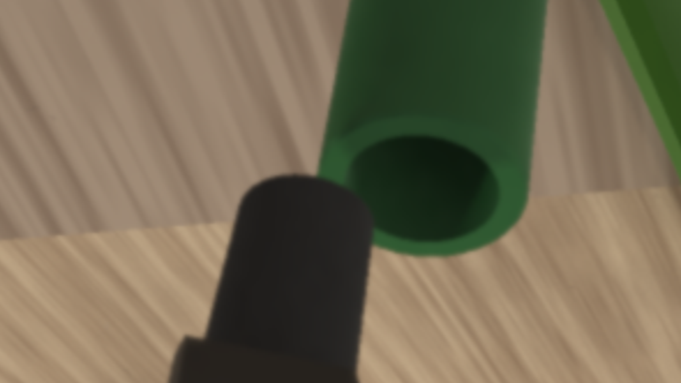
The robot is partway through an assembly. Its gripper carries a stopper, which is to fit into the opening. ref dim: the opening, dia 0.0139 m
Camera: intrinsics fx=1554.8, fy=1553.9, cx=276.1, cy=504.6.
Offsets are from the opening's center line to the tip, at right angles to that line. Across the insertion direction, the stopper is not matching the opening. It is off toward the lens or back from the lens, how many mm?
Toward the lens, 2.6 mm.
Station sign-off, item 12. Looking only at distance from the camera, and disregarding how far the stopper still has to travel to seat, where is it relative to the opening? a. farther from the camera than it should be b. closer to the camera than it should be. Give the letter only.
b
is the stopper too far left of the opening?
yes
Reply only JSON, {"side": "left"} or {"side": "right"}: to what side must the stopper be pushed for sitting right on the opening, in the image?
{"side": "right"}
